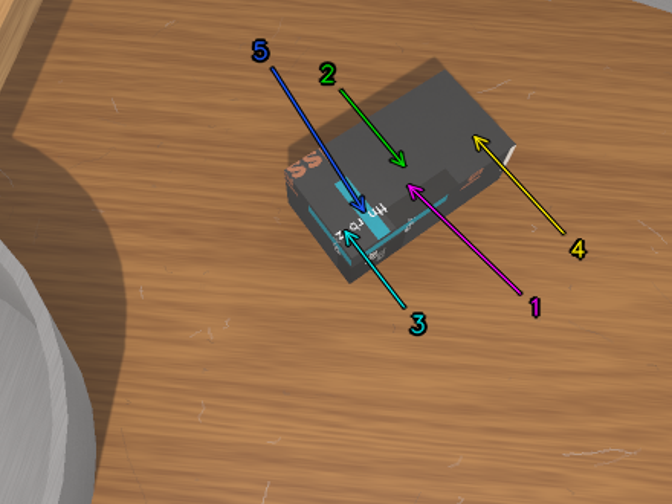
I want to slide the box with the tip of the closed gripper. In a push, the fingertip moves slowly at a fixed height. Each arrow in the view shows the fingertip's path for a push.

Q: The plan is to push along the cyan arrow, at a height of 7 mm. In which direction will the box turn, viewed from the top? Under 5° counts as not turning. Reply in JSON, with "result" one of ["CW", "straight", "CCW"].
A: {"result": "CW"}

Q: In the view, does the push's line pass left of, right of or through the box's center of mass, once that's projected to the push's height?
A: Left of it

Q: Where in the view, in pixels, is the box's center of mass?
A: [398, 174]

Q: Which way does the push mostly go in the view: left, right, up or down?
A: up

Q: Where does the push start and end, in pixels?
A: From [404, 307] to [345, 231]
